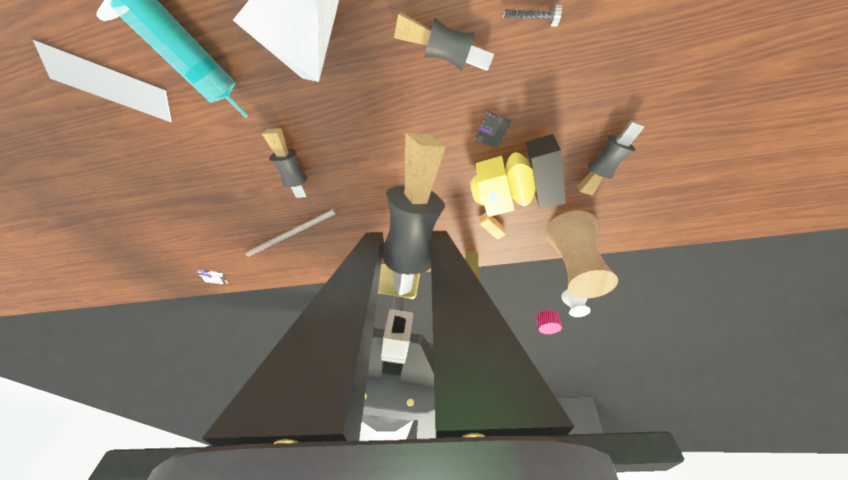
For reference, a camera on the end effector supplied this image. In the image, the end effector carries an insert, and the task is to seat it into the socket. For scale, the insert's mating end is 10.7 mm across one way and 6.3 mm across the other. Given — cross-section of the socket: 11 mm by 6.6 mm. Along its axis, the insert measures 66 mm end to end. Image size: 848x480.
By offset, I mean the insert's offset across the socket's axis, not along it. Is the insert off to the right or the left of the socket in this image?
The left
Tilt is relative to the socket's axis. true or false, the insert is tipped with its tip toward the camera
true
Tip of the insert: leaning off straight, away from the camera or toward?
Toward
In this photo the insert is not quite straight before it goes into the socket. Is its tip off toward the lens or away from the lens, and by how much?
Toward the lens, 8°
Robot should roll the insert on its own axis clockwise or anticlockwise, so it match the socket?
clockwise
